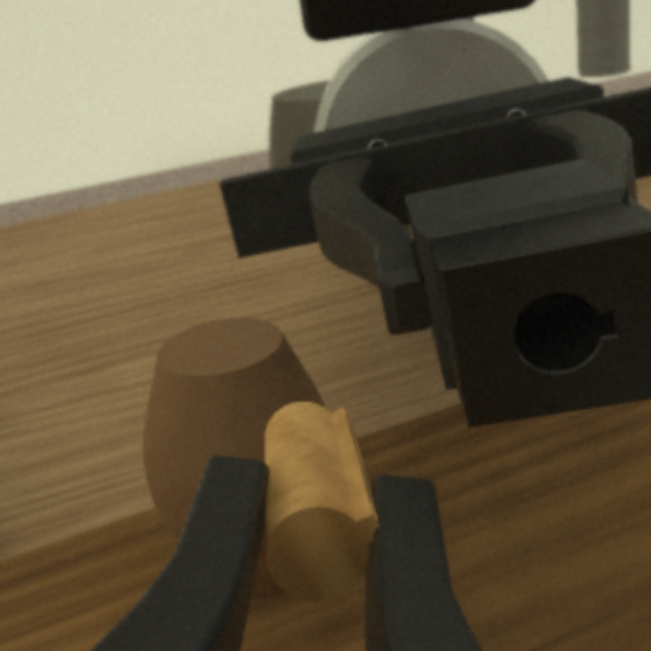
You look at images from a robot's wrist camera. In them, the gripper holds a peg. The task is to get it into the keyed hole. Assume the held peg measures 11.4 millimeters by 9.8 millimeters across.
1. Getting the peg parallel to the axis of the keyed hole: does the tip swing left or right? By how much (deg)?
7.8 deg right
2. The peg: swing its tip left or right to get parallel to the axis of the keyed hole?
right
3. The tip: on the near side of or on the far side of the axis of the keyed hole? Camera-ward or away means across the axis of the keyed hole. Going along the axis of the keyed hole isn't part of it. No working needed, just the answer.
far side
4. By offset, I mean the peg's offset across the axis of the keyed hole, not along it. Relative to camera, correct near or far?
Near
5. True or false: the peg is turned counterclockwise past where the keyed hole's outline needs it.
True
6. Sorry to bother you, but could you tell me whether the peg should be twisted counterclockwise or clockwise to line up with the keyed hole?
Clockwise
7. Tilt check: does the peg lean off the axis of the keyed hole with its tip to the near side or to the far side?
far side
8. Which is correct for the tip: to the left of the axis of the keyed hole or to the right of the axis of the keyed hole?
left
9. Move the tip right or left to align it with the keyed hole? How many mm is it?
34 mm right
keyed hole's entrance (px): (558, 333)
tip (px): (302, 437)
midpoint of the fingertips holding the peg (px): (317, 498)
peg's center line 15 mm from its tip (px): (310, 495)
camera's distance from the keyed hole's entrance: 10.0 cm
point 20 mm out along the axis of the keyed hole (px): (611, 414)
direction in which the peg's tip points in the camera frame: [-0.03, -0.18, 0.98]
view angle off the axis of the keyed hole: 27.0 deg
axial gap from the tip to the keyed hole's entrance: 2 mm
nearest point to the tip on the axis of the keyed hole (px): (561, 339)
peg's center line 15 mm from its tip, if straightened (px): (294, 509)
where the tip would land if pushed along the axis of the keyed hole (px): (303, 431)
